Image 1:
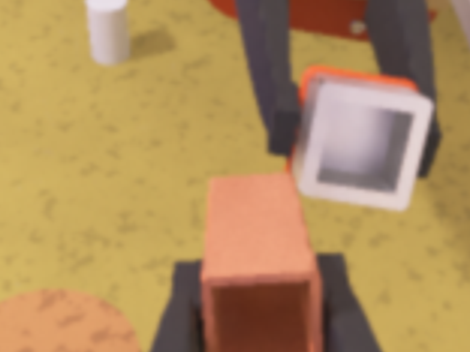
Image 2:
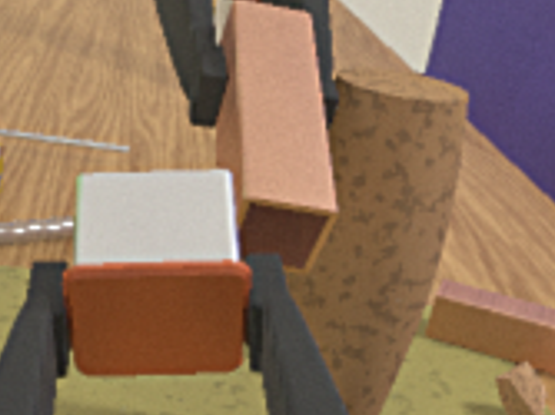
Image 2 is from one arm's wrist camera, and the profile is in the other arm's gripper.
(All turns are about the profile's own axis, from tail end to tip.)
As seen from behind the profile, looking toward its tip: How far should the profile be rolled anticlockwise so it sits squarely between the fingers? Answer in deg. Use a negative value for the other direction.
-0.3
